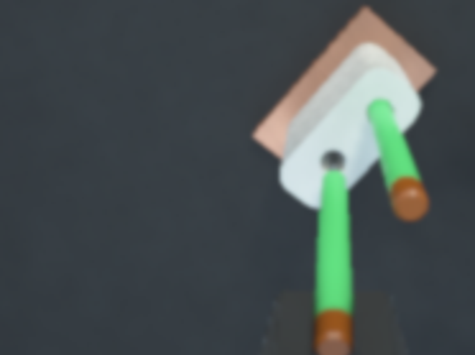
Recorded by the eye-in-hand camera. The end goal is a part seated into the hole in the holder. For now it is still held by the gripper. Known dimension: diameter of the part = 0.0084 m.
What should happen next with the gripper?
It's lined up and straight, so push it straight in.
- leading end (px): [333, 164]
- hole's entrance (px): [333, 162]
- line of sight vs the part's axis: 22°
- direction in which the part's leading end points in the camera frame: [0.00, -0.30, 0.95]
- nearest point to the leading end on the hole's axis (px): [333, 164]
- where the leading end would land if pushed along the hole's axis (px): [333, 162]
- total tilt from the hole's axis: 2°
